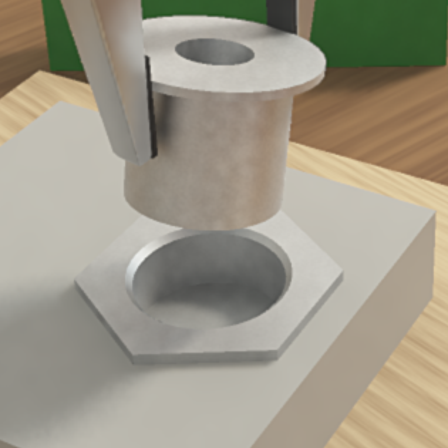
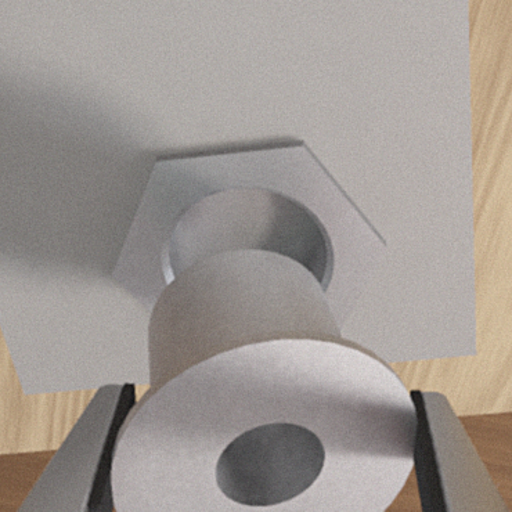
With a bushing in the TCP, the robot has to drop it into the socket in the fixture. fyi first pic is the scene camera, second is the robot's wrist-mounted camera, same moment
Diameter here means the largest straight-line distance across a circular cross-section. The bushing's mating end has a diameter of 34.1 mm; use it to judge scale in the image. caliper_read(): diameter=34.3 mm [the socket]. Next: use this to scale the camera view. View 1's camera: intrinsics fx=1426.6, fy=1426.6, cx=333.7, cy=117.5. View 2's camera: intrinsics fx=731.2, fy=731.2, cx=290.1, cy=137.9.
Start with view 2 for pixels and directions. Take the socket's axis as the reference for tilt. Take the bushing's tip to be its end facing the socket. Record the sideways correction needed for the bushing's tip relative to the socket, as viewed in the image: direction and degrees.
Right, 12.1°
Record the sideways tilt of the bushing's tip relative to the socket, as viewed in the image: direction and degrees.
Left, 12.1°
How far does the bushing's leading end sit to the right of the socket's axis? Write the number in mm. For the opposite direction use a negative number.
0
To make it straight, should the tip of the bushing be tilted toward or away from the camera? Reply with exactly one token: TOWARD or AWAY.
TOWARD
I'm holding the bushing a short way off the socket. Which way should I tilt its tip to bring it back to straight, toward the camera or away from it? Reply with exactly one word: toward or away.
toward
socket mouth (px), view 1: [208, 274]
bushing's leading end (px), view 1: [203, 194]
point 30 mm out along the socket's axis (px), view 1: [201, 162]
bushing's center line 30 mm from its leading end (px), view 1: [213, 63]
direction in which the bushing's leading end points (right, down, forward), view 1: [-0.11, 0.92, 0.37]
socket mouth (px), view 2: [247, 262]
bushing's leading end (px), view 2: [240, 327]
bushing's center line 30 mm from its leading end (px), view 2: [267, 452]
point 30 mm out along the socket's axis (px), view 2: [236, 358]
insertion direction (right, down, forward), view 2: [0.01, -0.42, 0.91]
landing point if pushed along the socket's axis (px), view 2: [247, 261]
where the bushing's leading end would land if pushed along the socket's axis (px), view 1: [208, 274]
